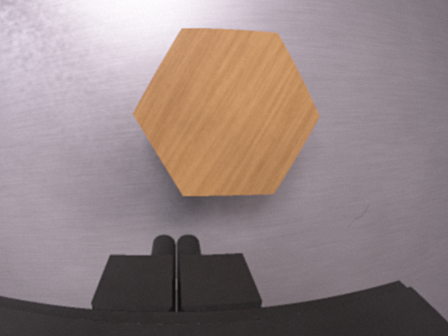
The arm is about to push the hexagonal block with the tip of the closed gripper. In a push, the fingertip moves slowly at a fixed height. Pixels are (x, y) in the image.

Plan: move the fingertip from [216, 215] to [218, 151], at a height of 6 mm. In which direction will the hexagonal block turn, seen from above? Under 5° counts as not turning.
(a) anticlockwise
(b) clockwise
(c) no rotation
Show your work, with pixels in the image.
In the image, it goes mostly up.
The center of mass is at [224, 111]. Projected to the push's height, it's at [220, 110].
The push's line passes through the center of mass.
Pushing up, through the center of mass, slides it with almost no turn.
Answer: c
